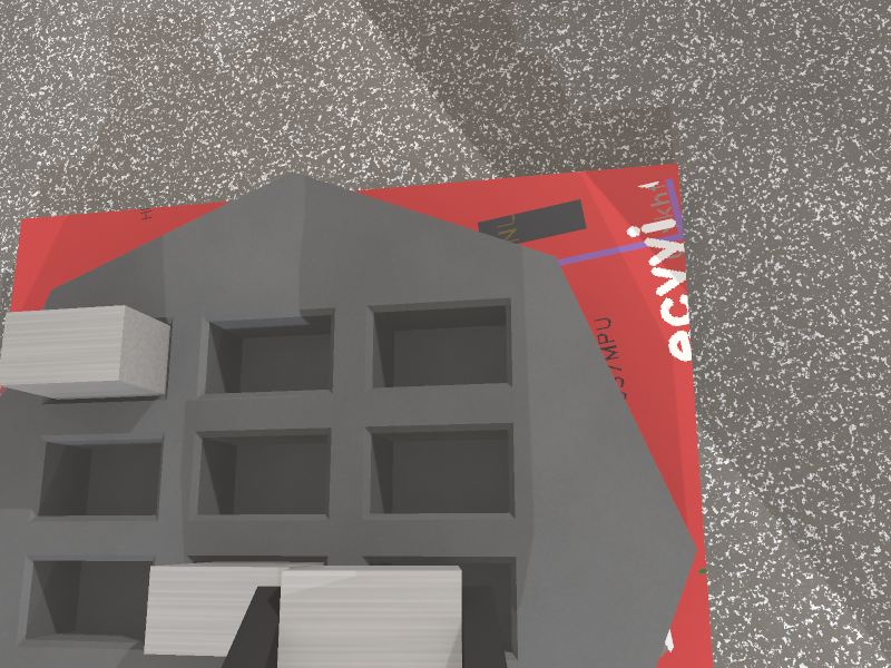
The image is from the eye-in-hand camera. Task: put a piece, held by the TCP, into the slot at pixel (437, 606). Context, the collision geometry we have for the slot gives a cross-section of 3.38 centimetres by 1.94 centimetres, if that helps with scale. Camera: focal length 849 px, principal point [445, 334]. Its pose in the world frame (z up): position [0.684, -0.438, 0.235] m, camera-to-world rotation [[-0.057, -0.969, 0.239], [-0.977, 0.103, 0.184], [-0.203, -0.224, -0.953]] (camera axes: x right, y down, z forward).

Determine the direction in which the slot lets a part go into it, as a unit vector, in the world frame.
[0.00, 0.00, -1.00]

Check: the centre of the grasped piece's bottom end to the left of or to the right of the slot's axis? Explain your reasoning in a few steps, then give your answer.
Leading end at [386, 607], slot at [437, 606]
Gap along the axis ≈ 3.6 mm
Pushed straight in, it lands at [390, 606]
Its miss has a component of 46.9 px to the left
Scale that way ≈ 4.21 px/mm
Offset = 46.9 / 4.21 = 11.1 mm
So: left

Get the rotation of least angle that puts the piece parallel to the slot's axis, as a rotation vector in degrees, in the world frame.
[-12, 0, 0]

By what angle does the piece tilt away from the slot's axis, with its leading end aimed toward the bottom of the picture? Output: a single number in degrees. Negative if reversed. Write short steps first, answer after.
Leading end at [386, 607]
30 mm back along its center line: [375, 618]
If it were straight, that would be at [344, 620]
The difference has a component of 2.4 px toward the top of the picture
At about 5.41 px/mm, that's 2.4 / 5.41 = 0.4 mm
Its tail end leans asin(0.4 / 30) = 1° that way, so its leading end points toward the bottom of the picture
So: 1

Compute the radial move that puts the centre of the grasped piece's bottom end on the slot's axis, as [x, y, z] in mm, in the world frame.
[-0.5, -11.1, 0.0]

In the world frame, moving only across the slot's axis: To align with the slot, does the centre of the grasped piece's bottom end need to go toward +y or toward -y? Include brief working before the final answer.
Move to the right ≈ 11.1 mm, along [-0.06, -1.00, 0.00]
Move toward the bottom of the picture ≈ -0.1 mm, along [-1.00, 0.06, 0.00]
y: 11.1 × -1.0 + -0.1 × 0.06 = -11.1 mm
So: -y

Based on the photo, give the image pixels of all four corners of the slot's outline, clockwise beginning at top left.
[367, 562], [509, 563], [511, 653], [365, 649]

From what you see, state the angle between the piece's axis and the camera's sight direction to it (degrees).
5 deg

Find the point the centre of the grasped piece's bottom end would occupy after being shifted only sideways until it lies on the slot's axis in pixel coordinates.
[433, 608]
